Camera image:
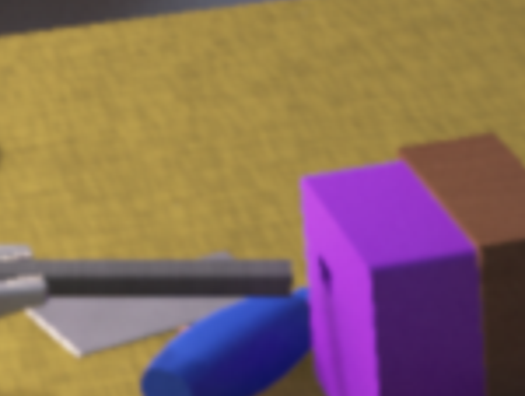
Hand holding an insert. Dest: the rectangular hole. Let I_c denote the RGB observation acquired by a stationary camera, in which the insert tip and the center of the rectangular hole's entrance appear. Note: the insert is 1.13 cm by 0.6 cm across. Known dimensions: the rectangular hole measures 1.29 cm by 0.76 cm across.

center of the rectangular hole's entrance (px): [325, 275]
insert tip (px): [291, 278]
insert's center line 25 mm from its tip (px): [188, 278]
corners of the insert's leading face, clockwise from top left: [291, 258], [293, 275], [292, 298], [290, 280]
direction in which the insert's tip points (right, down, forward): [0.99, 0.01, 0.10]
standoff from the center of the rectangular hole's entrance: 8 mm
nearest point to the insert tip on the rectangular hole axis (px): [294, 281]
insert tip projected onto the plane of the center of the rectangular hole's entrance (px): [322, 272]
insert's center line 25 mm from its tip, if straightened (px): [191, 295]
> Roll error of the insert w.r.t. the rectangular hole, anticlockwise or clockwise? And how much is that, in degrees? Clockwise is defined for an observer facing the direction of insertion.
Can't tell exactly from this view: probably between 17° clockwise and 18° anticlockwise. I'd look again from closer, or from another side.
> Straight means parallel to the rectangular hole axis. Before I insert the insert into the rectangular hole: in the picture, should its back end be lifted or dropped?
Dropped
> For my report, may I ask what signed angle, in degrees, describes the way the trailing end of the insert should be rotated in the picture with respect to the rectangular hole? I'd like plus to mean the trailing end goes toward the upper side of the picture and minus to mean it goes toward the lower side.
-10°
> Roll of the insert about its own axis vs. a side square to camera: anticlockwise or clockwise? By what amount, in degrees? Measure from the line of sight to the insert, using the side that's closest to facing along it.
Hard to tell from this view: somewhere between 48° clockwise and 13° clockwise. I'd look again from closer, or from another side.
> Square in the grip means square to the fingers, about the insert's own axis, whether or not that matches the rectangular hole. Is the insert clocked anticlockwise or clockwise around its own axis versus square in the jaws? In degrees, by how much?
Unclear from this view: somewhere between 8° clockwise and 27° anticlockwise. I'd look again from closer, or from another side.
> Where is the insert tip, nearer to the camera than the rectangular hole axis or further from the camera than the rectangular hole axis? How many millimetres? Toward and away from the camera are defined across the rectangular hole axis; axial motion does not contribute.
Can't tell exactly from this view: somewhere between 7 mm nearer and 11 mm further. A closer look or another angle would help.
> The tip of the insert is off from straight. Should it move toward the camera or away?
away
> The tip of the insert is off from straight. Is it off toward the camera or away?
toward
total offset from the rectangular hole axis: 3 mm
